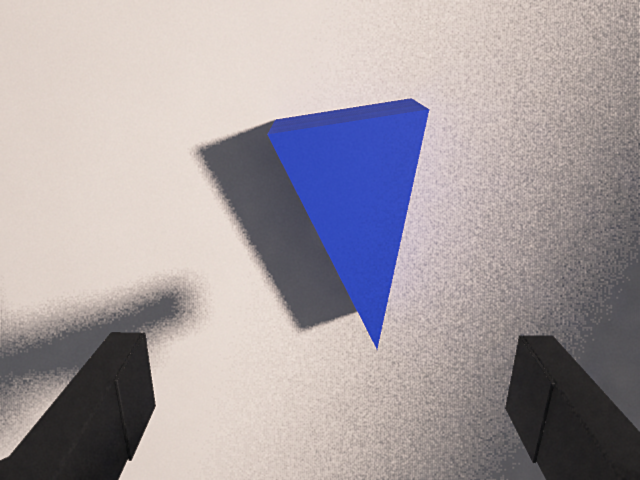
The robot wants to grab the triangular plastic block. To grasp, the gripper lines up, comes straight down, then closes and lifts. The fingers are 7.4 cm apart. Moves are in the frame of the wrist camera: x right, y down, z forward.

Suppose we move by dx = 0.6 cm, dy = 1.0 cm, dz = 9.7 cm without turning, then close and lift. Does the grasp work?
Yes.

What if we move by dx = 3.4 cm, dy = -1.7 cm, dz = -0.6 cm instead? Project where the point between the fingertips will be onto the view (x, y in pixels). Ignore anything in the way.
(507, 293)

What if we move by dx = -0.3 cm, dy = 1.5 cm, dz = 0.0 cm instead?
(319, 444)
